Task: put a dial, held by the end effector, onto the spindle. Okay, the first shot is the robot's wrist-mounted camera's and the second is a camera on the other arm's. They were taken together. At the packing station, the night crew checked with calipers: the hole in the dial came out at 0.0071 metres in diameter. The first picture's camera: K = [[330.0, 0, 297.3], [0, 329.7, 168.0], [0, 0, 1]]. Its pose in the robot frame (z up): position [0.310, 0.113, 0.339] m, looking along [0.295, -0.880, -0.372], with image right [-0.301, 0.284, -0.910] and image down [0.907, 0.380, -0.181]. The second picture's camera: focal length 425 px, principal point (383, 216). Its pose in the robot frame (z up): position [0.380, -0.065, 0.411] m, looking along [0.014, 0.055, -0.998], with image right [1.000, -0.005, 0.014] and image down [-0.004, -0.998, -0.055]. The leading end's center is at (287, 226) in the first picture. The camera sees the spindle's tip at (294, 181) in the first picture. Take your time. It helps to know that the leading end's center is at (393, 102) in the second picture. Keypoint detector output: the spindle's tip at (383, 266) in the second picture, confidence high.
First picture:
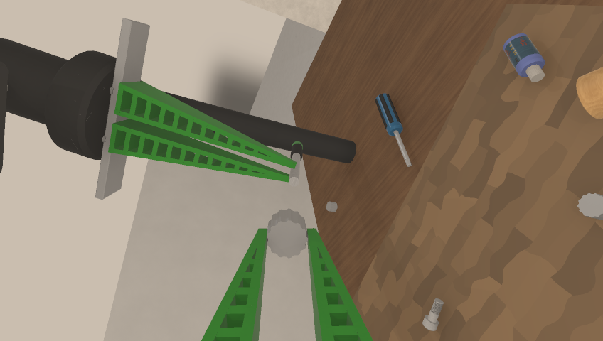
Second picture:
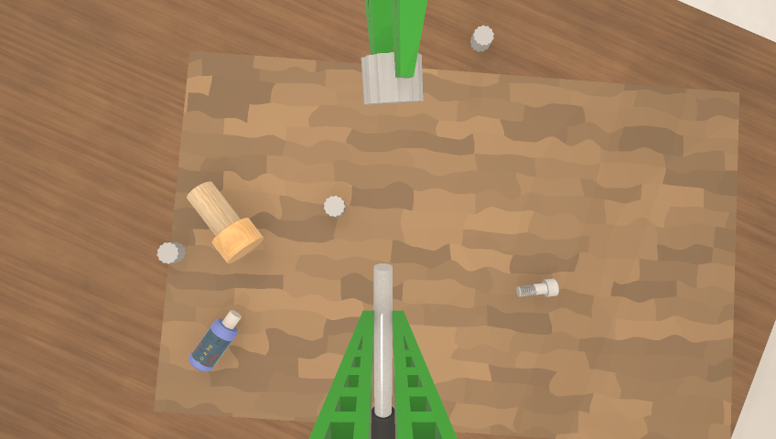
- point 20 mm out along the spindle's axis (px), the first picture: (292, 193)
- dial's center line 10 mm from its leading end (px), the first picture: (287, 235)
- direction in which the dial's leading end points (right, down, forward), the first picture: [-0.03, -0.26, 0.97]
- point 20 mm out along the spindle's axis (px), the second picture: (383, 212)
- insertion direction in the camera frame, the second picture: [0.00, 0.96, 0.27]
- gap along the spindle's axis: 0.0567 m
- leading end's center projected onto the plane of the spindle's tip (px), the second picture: (392, 267)
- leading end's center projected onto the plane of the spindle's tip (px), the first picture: (291, 185)
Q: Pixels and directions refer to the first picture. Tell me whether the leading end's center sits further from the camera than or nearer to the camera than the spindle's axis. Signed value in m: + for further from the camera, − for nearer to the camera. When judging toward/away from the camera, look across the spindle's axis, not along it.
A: 0.0031
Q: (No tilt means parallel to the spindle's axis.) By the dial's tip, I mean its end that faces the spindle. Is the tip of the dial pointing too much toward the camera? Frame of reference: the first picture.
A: No
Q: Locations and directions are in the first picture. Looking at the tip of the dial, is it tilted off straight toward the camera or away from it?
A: Away
